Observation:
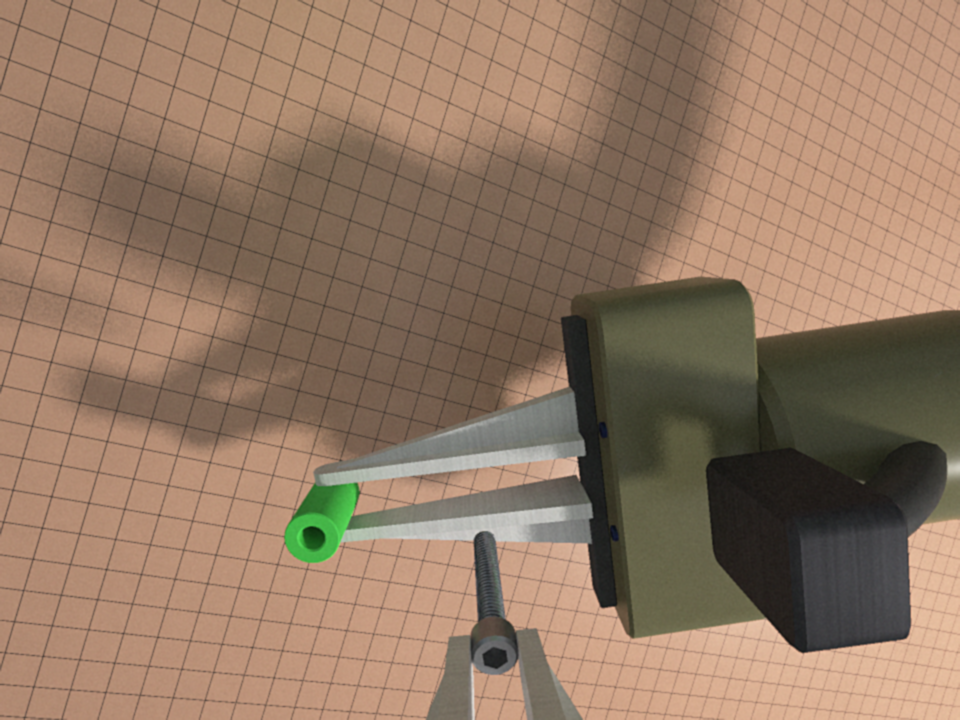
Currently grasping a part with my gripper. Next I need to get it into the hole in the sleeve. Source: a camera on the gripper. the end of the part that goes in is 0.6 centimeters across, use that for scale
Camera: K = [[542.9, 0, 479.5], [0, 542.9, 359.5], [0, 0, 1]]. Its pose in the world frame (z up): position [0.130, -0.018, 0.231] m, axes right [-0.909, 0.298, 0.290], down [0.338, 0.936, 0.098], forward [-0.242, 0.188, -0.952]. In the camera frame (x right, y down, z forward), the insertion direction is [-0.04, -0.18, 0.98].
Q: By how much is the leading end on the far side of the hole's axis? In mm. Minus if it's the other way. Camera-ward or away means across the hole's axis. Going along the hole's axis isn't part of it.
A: -20

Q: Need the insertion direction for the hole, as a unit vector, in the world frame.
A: [-0.27, 0.00, -0.96]

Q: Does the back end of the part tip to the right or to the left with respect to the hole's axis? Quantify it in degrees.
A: Right, 2 degrees

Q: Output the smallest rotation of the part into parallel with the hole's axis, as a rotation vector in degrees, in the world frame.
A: [4, -1, -1]

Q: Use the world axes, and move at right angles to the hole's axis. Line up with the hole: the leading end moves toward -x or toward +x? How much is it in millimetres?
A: +x, 48 mm

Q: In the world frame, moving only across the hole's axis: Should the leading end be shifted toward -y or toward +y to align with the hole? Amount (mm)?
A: -y, 7 mm

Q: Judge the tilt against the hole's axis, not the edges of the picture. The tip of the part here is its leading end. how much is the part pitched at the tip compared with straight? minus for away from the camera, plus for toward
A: +4°

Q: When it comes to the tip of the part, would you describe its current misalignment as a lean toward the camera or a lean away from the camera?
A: Toward

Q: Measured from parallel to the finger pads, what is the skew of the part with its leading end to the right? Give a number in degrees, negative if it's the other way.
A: 0

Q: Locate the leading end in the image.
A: (484, 540)

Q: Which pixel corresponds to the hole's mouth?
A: (311, 538)

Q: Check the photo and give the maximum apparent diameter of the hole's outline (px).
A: 26 px

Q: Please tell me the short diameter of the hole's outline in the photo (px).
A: 23 px

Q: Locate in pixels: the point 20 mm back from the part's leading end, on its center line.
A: (489, 591)

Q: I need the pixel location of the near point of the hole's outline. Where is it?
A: (314, 527)

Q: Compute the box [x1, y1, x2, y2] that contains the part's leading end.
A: [473, 530, 495, 549]

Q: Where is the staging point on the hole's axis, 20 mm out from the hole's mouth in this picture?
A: (290, 578)

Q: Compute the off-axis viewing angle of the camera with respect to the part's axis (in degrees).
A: 34 degrees

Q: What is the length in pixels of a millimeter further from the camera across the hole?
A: 3.1

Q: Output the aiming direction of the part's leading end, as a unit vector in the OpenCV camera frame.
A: [-0.04, -0.26, 0.96]

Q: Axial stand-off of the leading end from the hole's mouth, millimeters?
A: 17 mm

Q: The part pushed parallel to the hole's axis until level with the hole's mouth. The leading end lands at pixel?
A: (481, 510)

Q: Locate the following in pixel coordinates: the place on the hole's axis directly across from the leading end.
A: (294, 571)

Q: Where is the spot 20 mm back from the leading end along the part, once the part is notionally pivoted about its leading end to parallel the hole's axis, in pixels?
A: (488, 585)

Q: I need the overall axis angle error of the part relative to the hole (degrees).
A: 5 degrees
